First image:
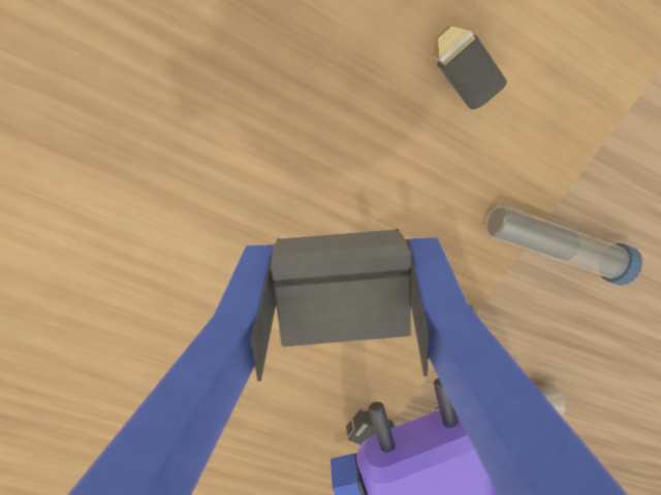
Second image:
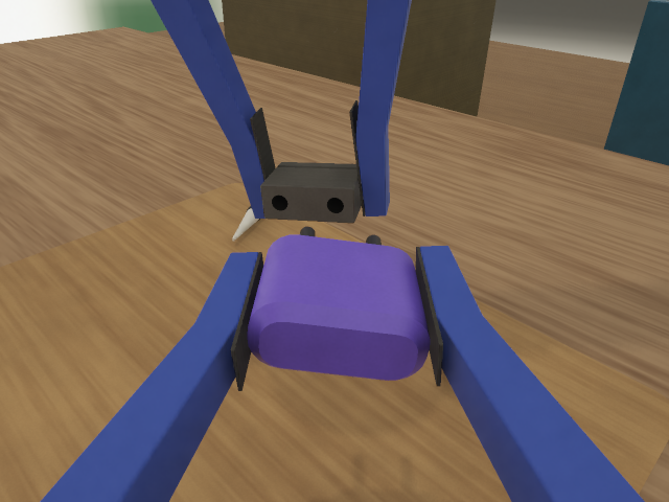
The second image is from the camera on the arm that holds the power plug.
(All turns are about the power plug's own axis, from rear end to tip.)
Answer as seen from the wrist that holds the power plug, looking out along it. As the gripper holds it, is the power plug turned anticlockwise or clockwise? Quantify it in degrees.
Clockwise, 10.4°

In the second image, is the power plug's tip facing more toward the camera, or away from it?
Away

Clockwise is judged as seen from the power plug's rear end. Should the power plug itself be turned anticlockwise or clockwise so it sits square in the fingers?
Anticlockwise
